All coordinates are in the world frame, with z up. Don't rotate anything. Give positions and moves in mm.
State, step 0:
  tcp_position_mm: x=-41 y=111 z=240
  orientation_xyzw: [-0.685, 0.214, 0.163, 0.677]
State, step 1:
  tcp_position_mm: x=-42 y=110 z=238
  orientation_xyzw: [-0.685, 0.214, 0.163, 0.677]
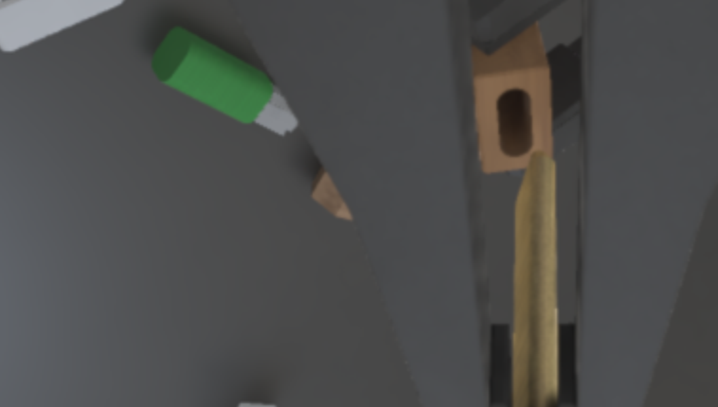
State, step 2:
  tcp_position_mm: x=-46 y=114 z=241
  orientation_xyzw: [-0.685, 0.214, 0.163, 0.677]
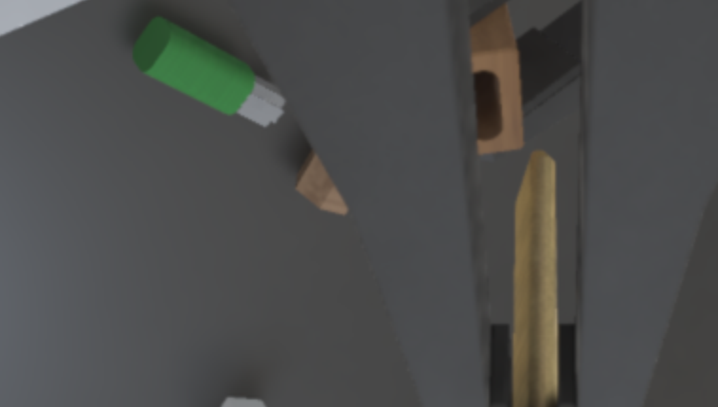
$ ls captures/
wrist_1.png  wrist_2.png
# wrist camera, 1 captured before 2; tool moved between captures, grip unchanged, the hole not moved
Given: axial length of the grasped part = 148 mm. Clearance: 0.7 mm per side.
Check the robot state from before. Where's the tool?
x=-46 y=114 z=241
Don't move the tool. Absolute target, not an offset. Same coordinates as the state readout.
x=-46 y=114 z=241
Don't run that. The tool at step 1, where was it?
x=-42 y=110 z=238
